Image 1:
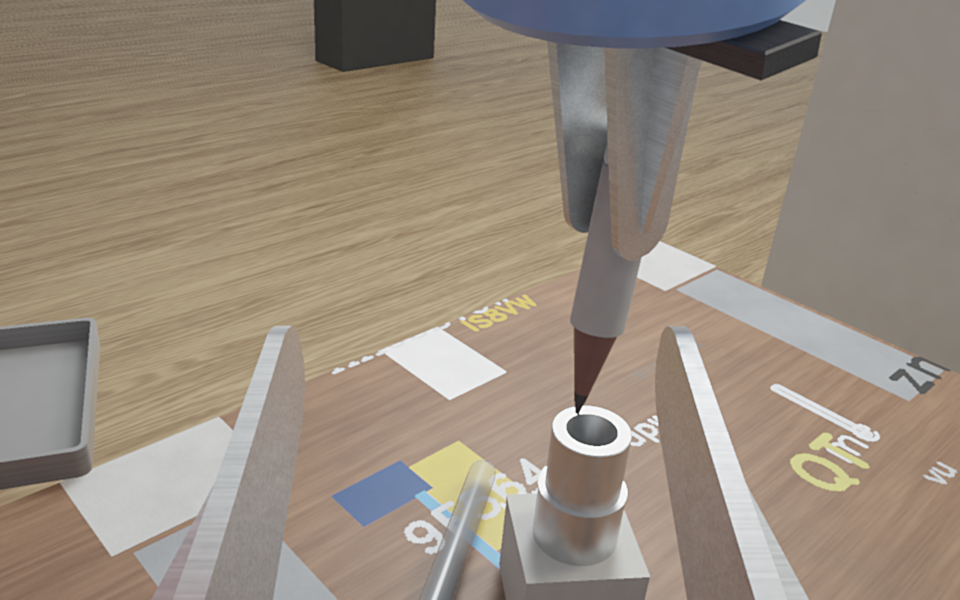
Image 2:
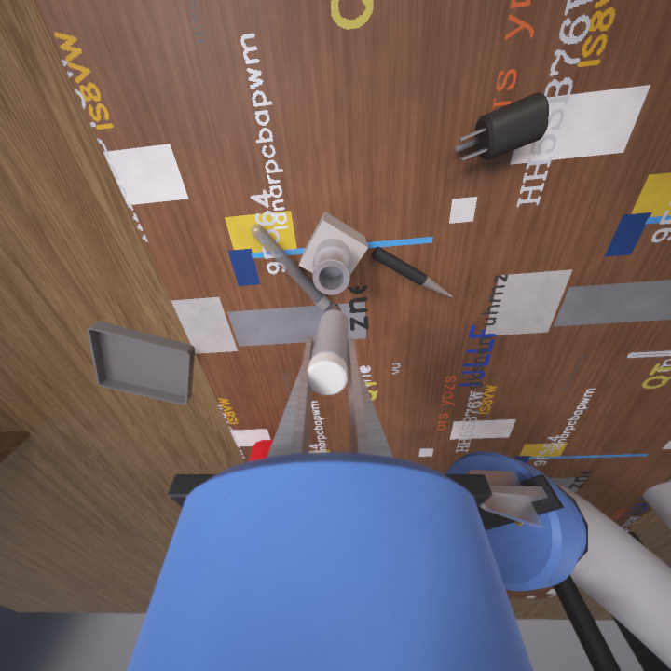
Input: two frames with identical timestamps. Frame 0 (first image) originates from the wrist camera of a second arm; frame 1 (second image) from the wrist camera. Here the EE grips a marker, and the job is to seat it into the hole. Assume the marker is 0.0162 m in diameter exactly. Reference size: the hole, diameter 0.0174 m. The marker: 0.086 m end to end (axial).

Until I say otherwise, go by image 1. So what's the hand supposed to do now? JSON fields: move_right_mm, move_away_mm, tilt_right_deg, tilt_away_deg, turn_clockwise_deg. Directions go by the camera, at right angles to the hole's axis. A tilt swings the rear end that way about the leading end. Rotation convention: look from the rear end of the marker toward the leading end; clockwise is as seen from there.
{"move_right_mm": 5.4, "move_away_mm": 12.5, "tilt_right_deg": -3, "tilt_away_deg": -8, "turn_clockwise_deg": 0}
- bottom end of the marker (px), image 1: [577, 413]
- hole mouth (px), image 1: [591, 429]
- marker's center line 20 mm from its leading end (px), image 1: [590, 355]
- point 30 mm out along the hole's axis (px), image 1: [604, 352]
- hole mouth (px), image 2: [331, 278]
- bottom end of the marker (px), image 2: [336, 305]
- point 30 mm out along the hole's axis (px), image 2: [330, 297]
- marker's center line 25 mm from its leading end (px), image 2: [334, 319]
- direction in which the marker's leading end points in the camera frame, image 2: [0.07, -0.42, 0.91]
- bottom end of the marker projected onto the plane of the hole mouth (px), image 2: [336, 295]
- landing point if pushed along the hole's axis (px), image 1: [571, 450]
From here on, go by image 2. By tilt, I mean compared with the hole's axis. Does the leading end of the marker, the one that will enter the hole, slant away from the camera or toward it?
away
